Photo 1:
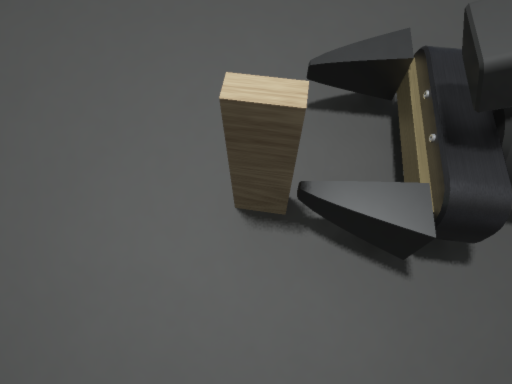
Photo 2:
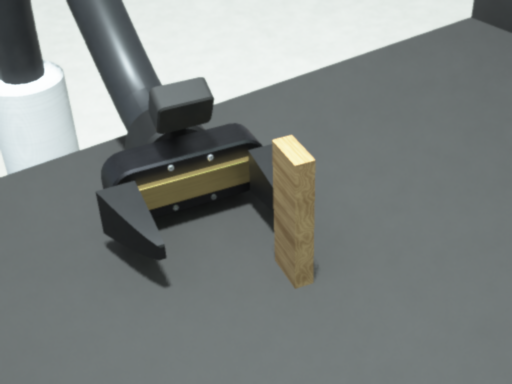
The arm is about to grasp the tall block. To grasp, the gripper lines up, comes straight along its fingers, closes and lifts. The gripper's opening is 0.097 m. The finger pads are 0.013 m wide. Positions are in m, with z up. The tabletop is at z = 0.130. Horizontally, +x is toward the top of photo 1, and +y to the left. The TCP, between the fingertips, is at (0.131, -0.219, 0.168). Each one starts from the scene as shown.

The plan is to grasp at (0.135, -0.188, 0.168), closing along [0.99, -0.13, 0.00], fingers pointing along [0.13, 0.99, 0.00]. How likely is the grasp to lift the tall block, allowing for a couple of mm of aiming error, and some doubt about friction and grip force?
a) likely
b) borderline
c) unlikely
c

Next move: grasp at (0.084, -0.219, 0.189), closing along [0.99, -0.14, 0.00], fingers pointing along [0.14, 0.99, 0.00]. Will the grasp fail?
Yes

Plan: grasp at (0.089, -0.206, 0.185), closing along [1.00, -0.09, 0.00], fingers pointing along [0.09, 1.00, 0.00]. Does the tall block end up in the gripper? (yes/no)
yes

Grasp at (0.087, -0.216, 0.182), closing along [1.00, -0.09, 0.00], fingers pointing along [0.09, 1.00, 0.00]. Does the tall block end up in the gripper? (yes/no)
no
